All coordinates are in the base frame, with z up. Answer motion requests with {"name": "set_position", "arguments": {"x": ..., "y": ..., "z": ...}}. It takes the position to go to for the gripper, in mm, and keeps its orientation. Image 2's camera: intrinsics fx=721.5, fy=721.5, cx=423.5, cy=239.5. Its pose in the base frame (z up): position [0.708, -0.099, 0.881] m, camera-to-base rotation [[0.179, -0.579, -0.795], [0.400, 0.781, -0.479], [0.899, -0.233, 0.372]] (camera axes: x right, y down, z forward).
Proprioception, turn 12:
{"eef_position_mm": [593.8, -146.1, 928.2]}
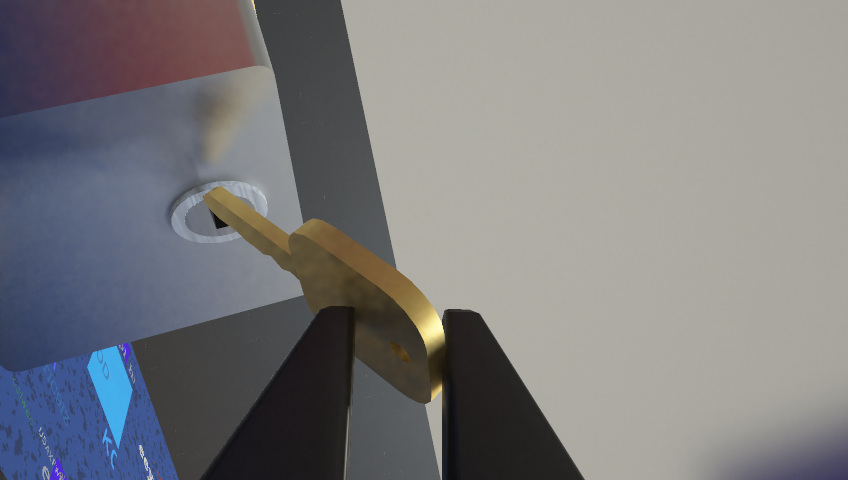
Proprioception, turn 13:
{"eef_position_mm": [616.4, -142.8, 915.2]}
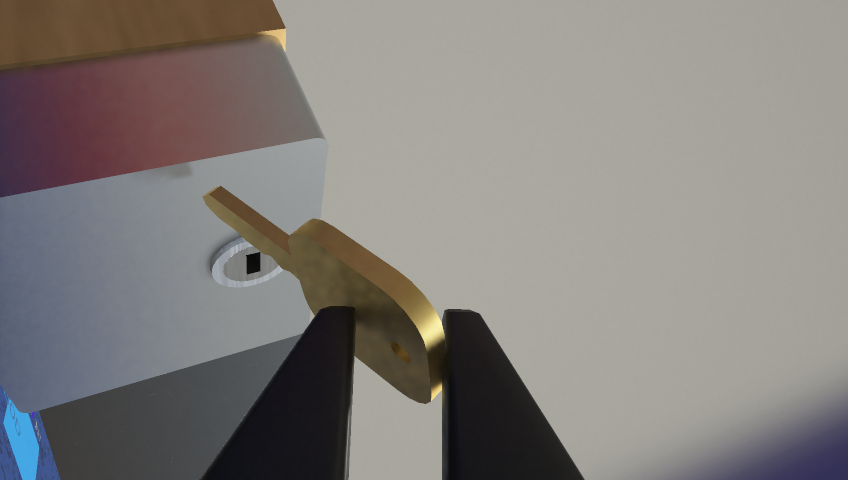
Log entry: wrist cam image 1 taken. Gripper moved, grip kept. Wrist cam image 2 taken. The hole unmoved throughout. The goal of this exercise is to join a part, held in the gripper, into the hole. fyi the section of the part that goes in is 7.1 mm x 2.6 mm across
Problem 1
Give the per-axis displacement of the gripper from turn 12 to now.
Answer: [22.6, 3.3, -13.0]
